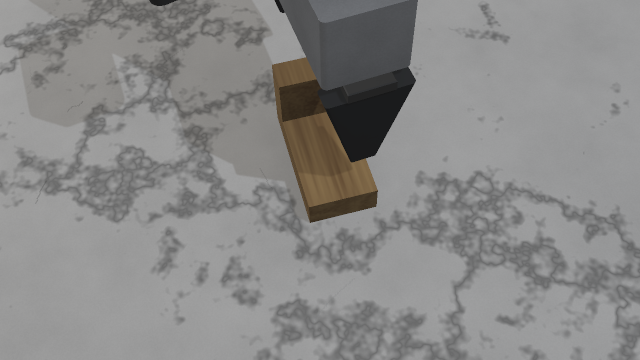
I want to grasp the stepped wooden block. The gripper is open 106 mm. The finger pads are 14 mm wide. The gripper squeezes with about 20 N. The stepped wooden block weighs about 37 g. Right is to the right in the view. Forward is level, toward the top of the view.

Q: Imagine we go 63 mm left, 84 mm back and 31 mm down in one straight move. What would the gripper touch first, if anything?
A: Nothing
